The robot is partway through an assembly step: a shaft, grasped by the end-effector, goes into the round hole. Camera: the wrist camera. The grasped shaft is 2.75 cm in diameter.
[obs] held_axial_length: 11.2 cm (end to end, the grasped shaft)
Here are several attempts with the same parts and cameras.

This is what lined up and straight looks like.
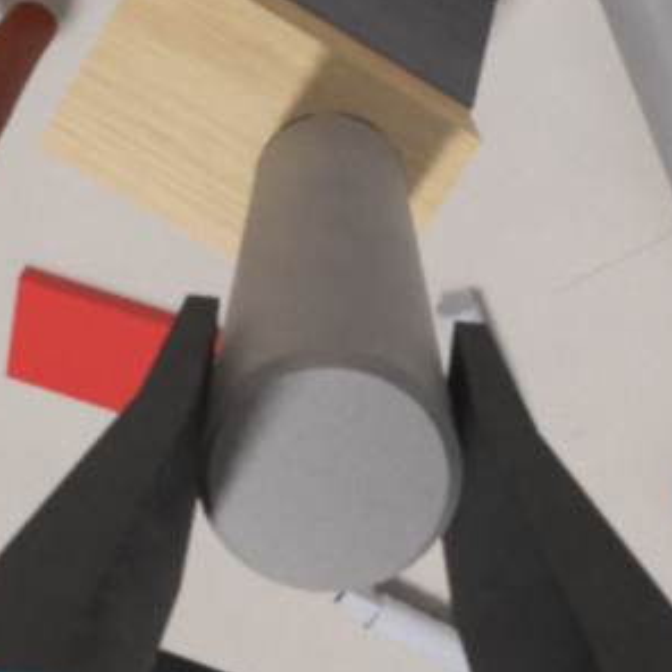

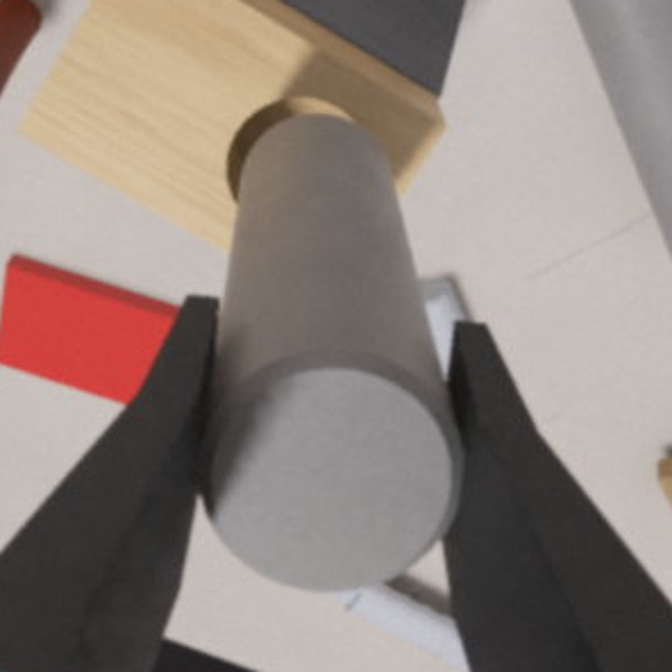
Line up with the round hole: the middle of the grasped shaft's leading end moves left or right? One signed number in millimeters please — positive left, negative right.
3.4
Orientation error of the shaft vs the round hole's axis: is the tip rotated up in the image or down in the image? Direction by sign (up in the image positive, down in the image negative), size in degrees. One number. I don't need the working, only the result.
0
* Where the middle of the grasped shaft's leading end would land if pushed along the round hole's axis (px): (317, 171)

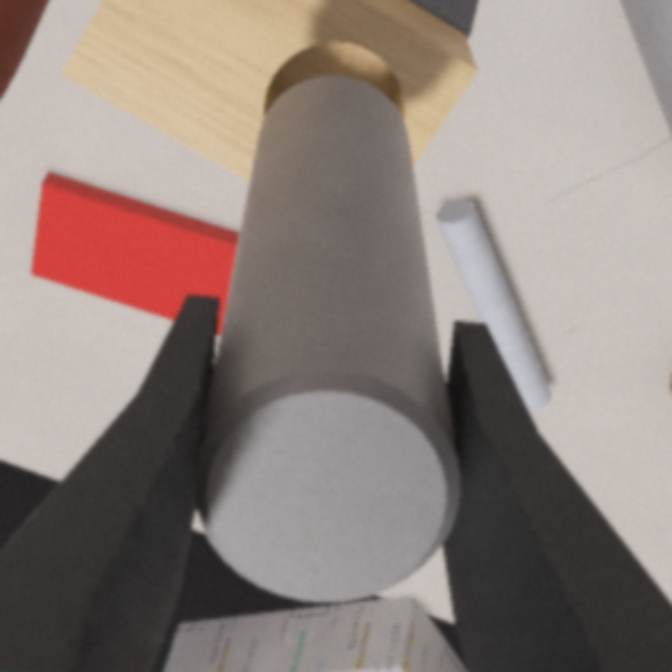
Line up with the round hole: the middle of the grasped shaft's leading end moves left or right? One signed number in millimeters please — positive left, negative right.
0.0
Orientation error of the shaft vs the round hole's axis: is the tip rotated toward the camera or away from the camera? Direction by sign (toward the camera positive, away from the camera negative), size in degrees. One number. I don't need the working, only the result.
0
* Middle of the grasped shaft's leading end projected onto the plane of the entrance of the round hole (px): (334, 111)

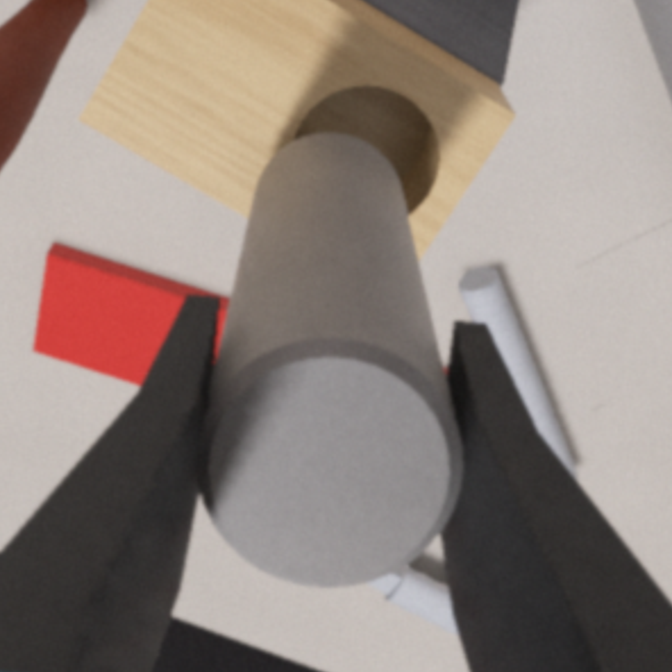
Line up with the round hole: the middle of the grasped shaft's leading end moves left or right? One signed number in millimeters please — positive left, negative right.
-7.1
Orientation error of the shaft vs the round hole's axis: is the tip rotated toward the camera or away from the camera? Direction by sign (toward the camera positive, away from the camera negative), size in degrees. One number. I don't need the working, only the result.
-3
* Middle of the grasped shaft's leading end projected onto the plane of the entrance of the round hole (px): (328, 194)

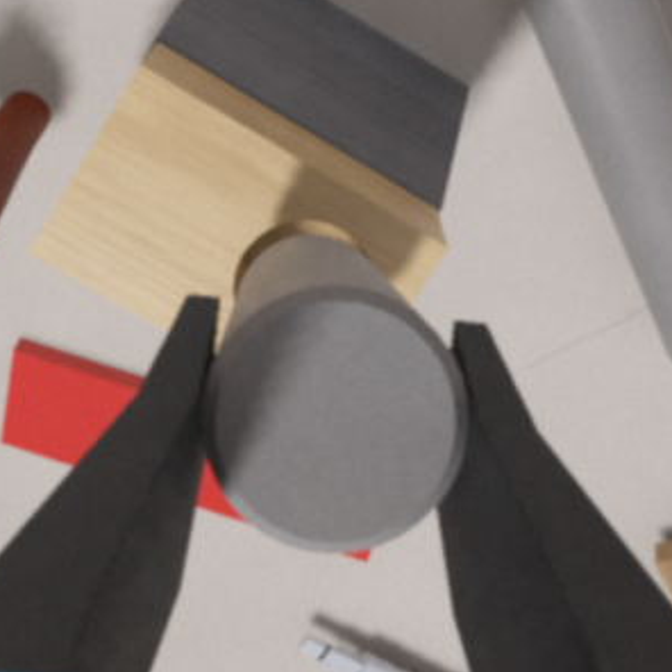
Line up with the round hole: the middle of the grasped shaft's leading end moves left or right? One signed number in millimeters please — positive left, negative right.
1.5
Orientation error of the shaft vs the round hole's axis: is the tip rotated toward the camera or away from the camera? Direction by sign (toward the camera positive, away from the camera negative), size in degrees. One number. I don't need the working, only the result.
-14
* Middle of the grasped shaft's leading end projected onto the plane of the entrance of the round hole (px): (312, 283)

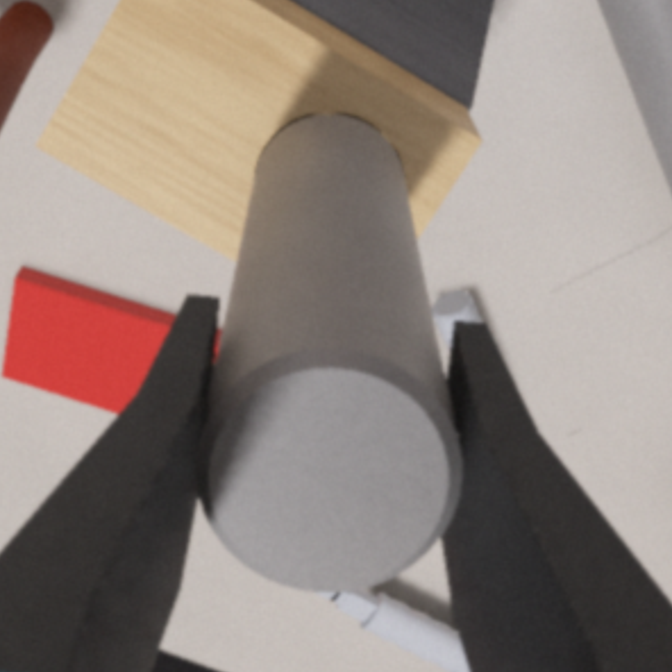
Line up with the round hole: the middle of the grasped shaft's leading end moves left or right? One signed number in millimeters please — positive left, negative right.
0.0
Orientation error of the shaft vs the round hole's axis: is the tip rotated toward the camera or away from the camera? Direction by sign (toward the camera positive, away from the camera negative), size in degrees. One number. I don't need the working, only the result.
0
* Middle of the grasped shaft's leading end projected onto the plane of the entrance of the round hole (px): (329, 185)

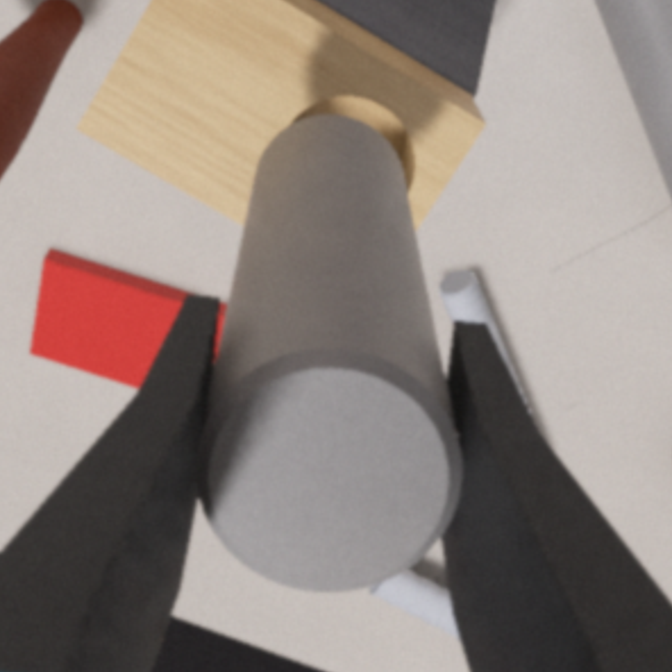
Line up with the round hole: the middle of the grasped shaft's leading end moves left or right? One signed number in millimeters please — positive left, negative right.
-3.3
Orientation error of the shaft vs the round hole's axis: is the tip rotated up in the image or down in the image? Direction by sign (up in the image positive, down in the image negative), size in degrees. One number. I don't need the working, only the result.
0
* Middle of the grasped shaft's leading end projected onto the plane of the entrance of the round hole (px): (328, 155)

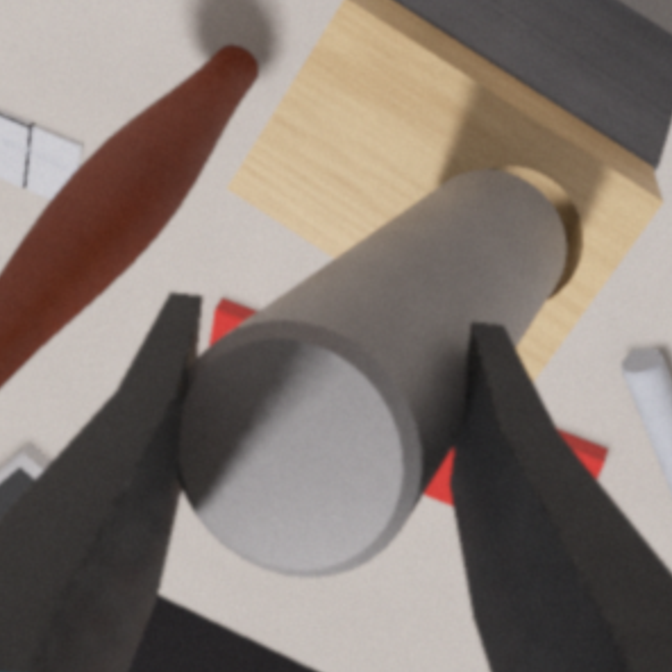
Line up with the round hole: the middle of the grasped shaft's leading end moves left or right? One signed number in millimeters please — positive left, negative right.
-2.9
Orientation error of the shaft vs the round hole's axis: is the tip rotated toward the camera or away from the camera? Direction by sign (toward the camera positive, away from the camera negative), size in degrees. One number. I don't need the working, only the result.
-4
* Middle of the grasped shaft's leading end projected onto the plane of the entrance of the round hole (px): (492, 233)
